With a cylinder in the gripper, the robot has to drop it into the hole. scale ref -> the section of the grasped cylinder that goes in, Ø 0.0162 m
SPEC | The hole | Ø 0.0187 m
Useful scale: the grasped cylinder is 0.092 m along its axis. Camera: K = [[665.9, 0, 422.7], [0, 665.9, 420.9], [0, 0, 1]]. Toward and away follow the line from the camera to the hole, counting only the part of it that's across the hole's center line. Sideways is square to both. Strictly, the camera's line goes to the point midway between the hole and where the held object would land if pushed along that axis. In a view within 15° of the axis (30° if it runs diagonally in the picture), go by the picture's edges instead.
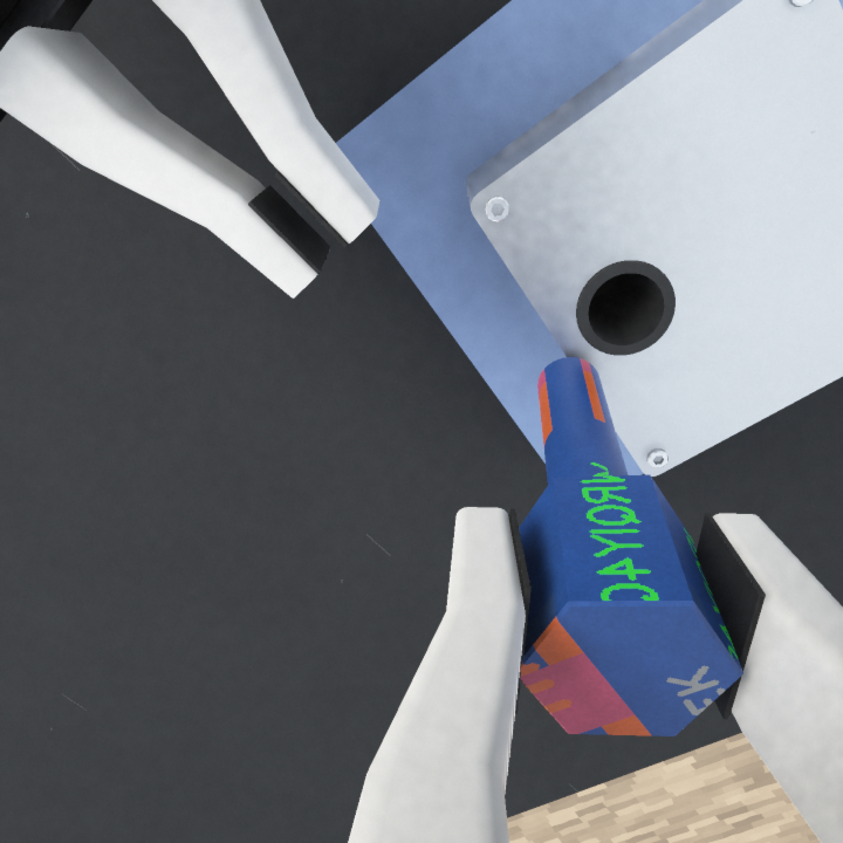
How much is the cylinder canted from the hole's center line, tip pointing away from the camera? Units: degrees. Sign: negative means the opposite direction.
-1

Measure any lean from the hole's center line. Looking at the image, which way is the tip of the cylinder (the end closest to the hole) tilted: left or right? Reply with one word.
right

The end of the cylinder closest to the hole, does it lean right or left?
It leans right.

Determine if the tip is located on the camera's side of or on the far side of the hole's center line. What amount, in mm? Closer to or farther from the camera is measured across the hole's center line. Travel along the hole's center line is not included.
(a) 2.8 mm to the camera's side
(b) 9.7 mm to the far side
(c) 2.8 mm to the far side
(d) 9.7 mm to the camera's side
b

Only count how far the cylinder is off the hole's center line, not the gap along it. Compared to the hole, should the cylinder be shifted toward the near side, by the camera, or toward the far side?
Toward the near side, 9.7 mm.

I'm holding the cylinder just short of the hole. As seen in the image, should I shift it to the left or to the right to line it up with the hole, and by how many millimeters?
To the right, 21.6 mm
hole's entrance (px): (626, 310)
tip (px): (568, 385)
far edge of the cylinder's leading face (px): (583, 408)
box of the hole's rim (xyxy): [588, 273, 664, 345]
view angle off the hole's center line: 22°
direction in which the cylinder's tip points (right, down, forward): [0.10, -0.50, 0.86]
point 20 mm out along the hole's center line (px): (647, 336)
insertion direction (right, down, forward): [0.03, -0.44, 0.90]
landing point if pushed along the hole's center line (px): (568, 383)
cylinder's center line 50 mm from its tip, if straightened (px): (610, 484)
